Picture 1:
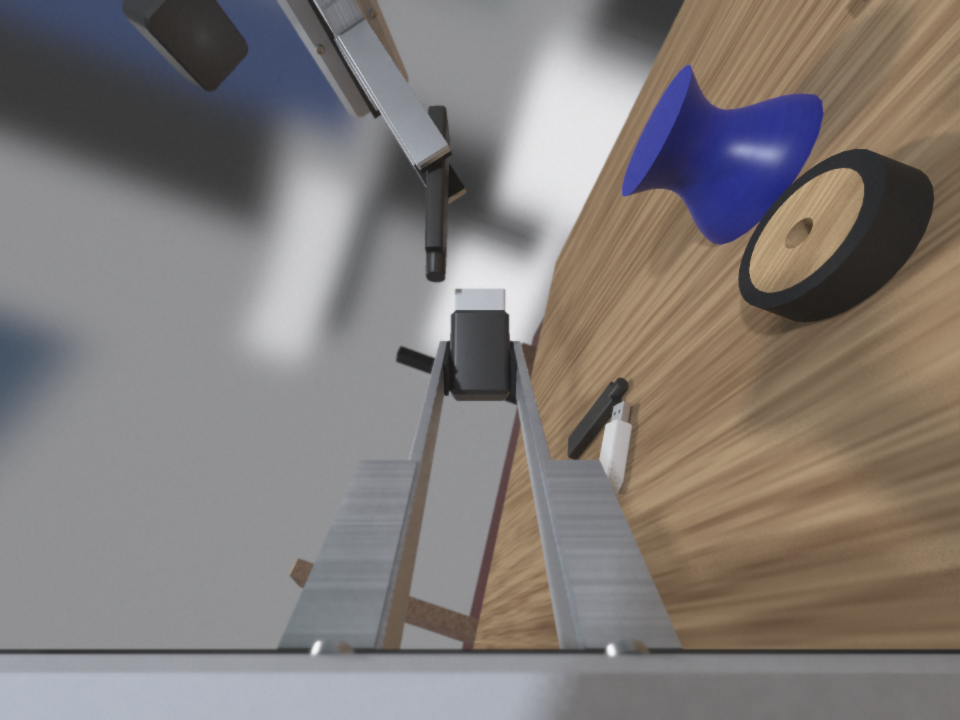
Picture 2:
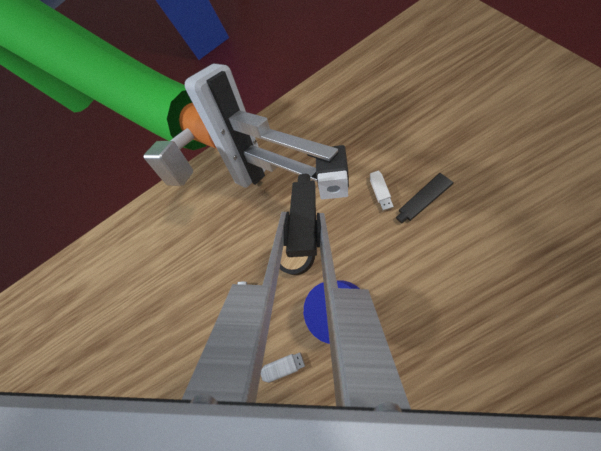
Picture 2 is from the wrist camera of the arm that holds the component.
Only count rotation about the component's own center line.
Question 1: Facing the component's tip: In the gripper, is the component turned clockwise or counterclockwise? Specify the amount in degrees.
Clockwise, 10.4°
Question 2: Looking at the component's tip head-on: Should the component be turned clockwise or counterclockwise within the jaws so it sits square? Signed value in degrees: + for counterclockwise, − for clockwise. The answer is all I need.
10.4
